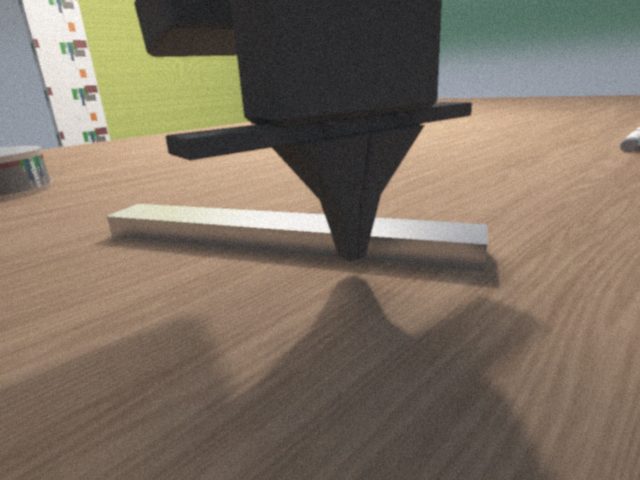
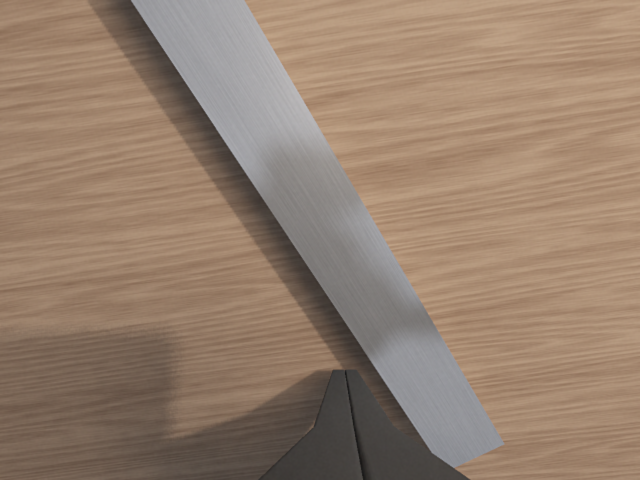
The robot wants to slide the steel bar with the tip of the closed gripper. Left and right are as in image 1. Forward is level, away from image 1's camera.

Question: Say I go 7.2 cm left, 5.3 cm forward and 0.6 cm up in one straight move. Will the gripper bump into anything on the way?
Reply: Yes.
